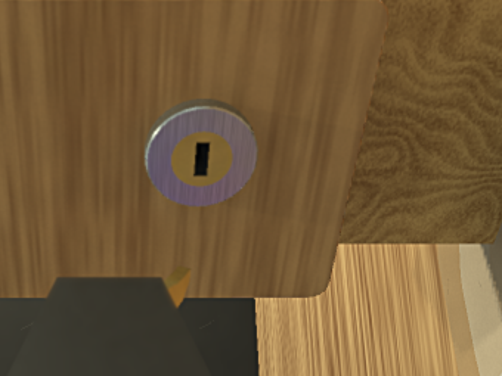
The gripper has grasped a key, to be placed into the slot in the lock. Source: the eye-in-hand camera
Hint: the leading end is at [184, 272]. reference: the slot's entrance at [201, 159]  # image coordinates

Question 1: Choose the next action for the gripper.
Tilt the key's back end 23.2° right and 14.4° to the far side, pivoting on its leading end. Move the key 7.7 mm right and 2.7 mm to the near side. Then guide it straight in.
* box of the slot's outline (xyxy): [193, 142, 210, 176]
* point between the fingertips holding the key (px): [109, 355]
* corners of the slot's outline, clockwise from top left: [196, 142], [210, 142], [207, 176], [193, 176]
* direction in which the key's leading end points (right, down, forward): [0.43, -0.40, 0.80]
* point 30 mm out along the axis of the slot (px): [218, 232]
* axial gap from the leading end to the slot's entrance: 37.2 mm
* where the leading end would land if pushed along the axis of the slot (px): [170, 176]
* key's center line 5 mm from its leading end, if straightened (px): [186, 289]
